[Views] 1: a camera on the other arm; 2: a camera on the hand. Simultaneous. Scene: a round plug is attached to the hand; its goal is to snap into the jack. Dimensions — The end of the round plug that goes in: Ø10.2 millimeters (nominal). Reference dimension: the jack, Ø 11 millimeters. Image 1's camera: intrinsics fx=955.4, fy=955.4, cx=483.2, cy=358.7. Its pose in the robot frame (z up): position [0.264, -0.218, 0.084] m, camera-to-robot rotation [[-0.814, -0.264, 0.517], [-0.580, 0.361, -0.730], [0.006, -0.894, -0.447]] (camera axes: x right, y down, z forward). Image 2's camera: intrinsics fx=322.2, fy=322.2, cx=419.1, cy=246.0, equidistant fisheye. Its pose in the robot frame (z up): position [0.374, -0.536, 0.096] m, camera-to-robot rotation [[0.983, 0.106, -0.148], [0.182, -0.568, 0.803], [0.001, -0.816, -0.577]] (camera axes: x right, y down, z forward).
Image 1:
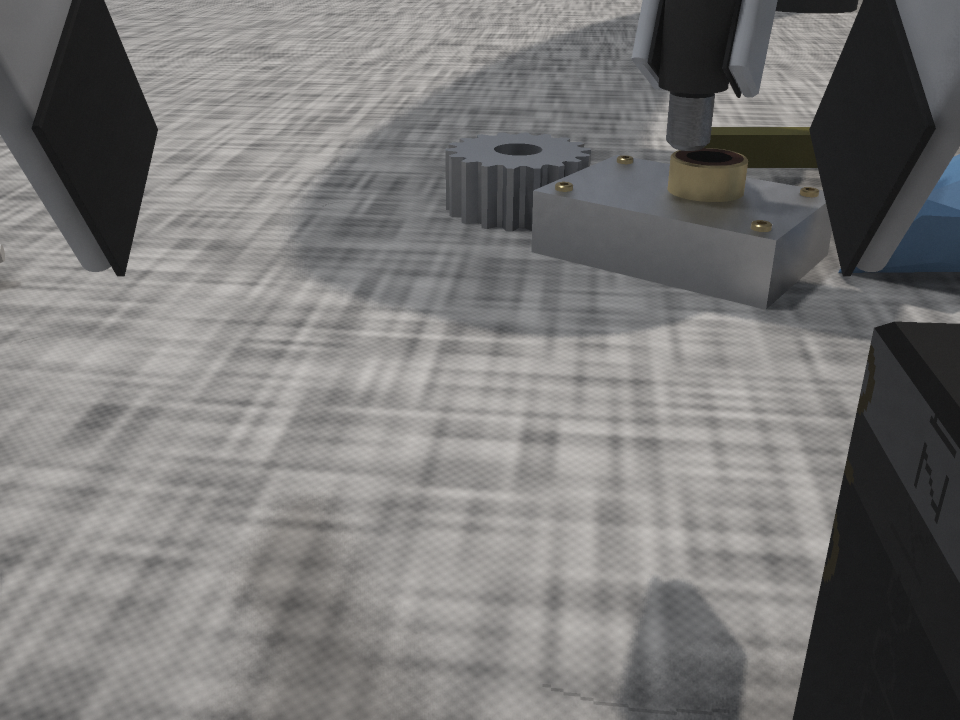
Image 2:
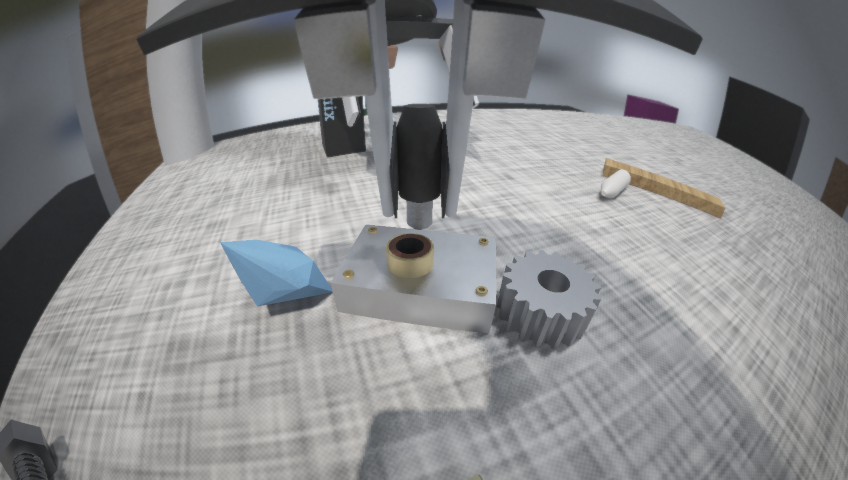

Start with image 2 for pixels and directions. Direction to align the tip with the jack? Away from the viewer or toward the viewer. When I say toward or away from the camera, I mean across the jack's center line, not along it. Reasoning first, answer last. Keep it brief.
Image 2: tip at (419, 225), jack at (409, 245)
Image 1: tip at (687, 146), jack at (709, 156)
Let g be the gap along the axis, d the offset away from image 2's camera, and s the offset to the right in image 2
s ≈ 3.8 mm
In image 2 it looks 8.0 mm out along the axis: 0.82 g + 0.58 d - 0.01 s = 8.0
In image 1 it looks 1.9 mm out along the axis: 0.97 g - 0.24 d + 0.04 s = 1.9
Solving: g = 3.9 mm, d = 8.4 mm
So: toward
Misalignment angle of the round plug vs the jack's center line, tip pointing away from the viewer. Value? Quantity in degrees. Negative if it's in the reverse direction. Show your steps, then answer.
If it were straight, the round plug would be seen about 58° from end-on
It's seen about 60° from end-on
Its tail end leans 60 - 58 = 2° away from the viewer, so its tip points toward the viewer
So: -2
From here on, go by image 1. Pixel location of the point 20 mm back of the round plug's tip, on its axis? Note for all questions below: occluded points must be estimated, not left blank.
(695, 59)
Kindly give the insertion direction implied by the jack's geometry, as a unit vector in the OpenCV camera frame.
[-0.01, 0.89, 0.45]
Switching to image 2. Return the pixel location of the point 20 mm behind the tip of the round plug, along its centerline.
(419, 178)
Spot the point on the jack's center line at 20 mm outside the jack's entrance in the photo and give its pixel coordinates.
(409, 199)
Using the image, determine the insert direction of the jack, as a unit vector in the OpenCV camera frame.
[0.00, 0.82, 0.58]
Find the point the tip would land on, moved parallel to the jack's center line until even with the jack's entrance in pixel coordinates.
(419, 233)
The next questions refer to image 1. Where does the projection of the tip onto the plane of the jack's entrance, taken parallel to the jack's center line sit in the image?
(685, 163)
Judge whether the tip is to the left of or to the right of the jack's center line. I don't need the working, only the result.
left
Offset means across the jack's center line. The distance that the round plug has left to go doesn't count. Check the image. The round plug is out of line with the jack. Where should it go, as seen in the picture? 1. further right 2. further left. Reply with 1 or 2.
1
